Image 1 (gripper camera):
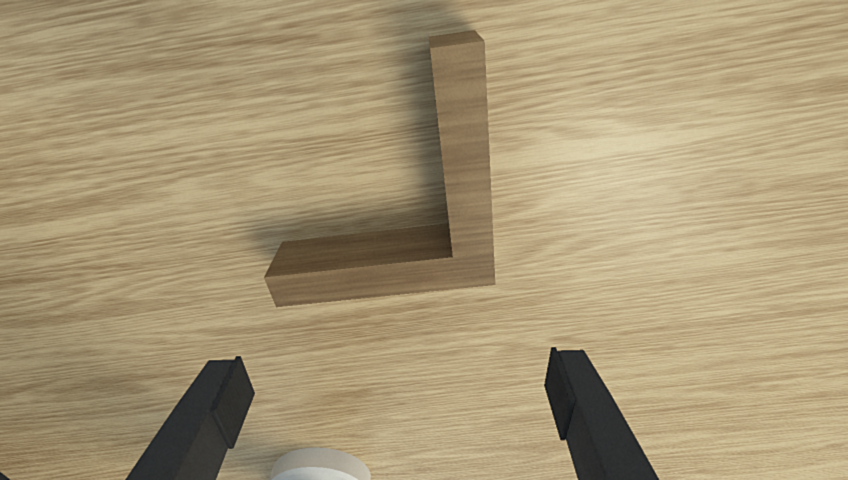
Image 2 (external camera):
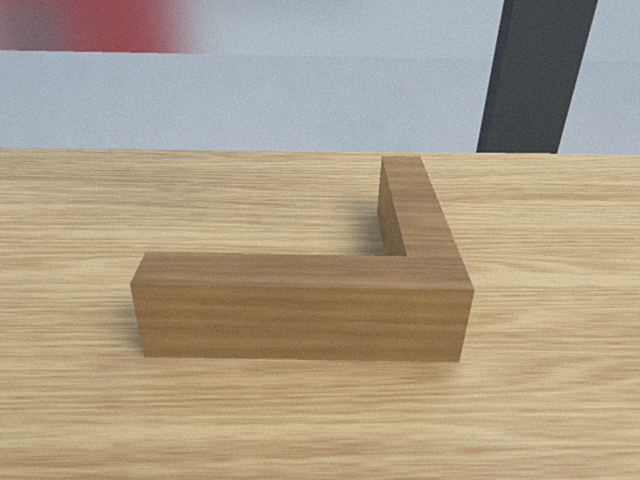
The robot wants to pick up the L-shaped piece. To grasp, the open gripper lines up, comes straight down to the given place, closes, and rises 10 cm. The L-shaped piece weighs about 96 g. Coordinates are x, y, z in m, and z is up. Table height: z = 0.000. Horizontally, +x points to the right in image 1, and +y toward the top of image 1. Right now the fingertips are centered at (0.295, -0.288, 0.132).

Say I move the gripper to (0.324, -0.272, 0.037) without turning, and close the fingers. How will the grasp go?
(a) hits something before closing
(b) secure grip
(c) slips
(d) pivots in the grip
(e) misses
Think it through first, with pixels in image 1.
Open fingertips: (378, 179) and (564, 173)
Their height above the table: 0.037 m
Way in: clear.
Between the pads: nothing. They close 0.003 m short of it.
Answer: e
